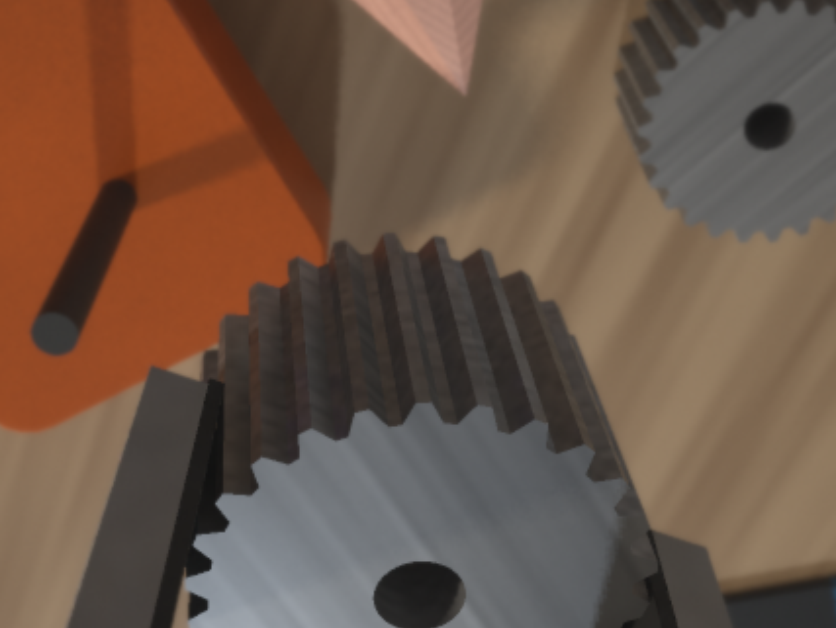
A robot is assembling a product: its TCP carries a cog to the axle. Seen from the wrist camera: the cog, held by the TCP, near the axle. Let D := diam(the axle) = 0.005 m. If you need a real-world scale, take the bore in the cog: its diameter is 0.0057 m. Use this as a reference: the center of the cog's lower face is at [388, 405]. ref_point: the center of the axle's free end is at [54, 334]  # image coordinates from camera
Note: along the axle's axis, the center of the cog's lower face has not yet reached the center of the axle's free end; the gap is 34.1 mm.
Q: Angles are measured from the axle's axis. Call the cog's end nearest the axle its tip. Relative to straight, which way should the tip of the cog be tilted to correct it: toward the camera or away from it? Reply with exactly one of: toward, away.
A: away
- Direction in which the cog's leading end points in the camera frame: [0.01, -0.51, 0.86]
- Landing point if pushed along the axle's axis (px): [389, 223]

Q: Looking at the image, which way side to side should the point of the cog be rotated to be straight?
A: Right
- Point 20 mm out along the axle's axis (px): [6, 438]

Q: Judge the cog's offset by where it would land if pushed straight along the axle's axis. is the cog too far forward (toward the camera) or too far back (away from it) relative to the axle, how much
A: too far forward, 21.3 mm

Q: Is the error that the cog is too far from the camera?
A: No
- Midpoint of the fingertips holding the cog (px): [396, 525]
